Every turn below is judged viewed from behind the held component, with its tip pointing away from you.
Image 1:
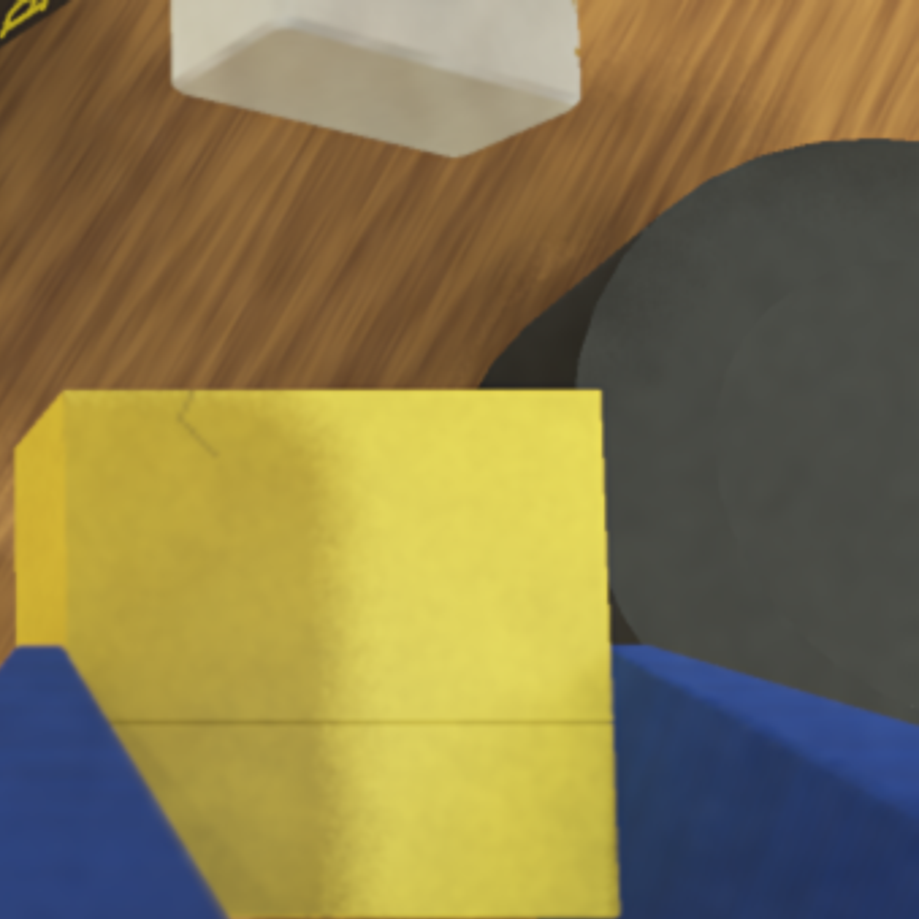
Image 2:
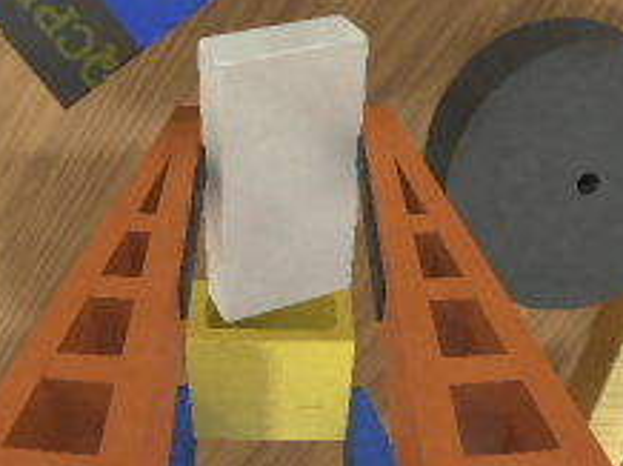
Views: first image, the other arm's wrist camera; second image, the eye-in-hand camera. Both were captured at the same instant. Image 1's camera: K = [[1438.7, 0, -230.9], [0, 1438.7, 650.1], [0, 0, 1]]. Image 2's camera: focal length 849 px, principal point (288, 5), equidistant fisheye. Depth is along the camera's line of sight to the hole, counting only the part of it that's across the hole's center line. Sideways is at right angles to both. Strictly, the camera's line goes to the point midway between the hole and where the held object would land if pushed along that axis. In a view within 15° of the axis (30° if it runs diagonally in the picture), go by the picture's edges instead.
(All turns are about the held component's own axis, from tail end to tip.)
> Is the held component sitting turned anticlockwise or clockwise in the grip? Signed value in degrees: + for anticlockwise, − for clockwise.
24.6

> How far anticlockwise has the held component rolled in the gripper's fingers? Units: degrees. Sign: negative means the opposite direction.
24.6

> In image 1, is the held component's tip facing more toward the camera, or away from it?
toward
